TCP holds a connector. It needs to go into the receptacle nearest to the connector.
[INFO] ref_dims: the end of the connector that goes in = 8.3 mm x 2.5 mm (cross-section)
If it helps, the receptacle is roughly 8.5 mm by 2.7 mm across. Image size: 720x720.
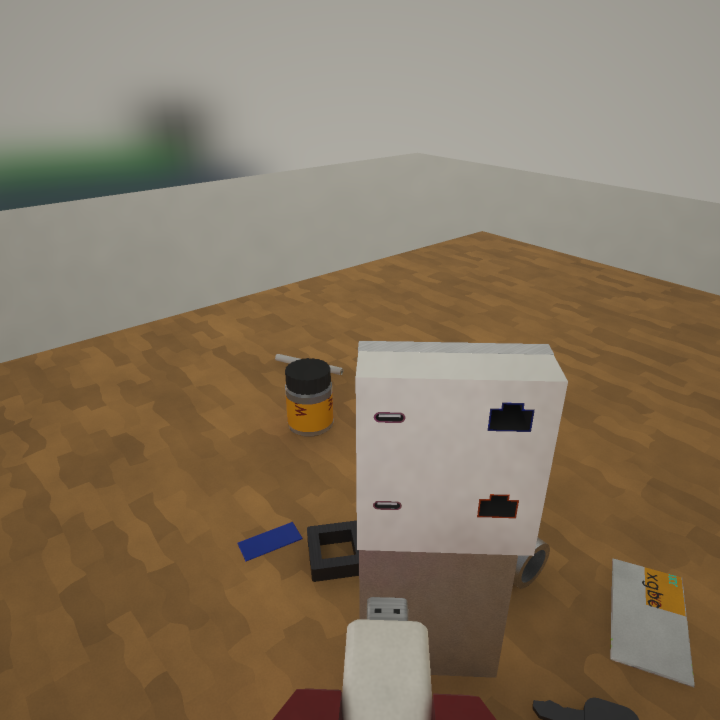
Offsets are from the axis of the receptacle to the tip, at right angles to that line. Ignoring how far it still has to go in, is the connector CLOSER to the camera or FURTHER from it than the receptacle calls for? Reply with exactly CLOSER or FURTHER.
CLOSER

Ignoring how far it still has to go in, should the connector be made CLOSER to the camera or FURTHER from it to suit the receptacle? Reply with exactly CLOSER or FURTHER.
FURTHER
